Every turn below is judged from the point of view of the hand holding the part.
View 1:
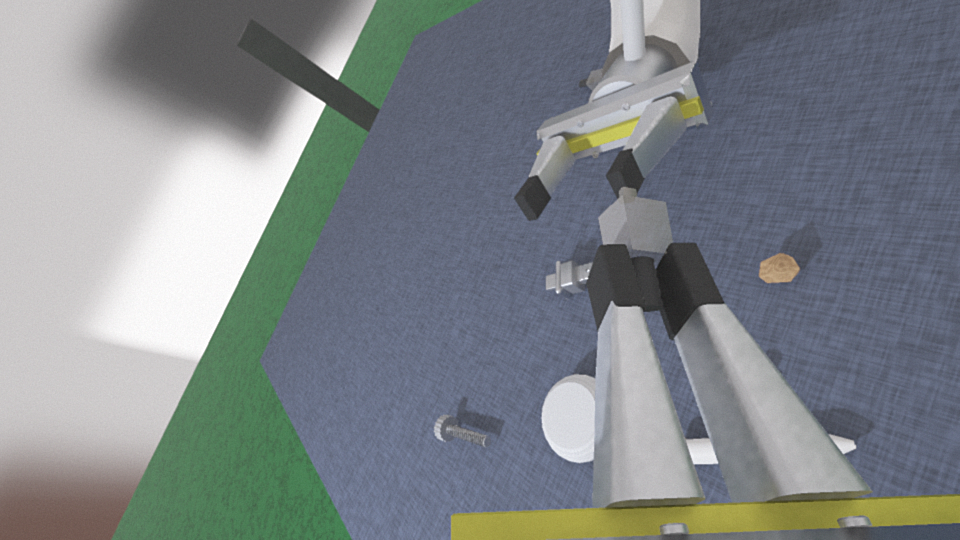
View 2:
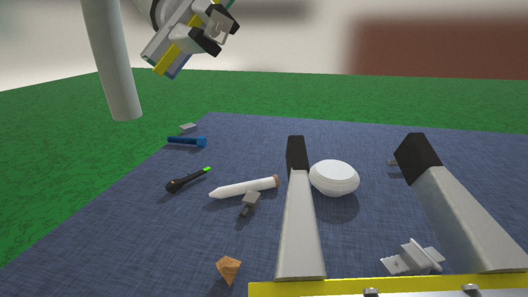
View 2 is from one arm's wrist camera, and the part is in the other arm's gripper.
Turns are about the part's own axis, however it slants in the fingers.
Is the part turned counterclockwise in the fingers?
no
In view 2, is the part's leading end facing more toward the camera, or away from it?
toward
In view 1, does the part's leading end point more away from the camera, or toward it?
away
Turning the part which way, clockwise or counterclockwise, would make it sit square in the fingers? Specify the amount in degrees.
counterclockwise, 16°
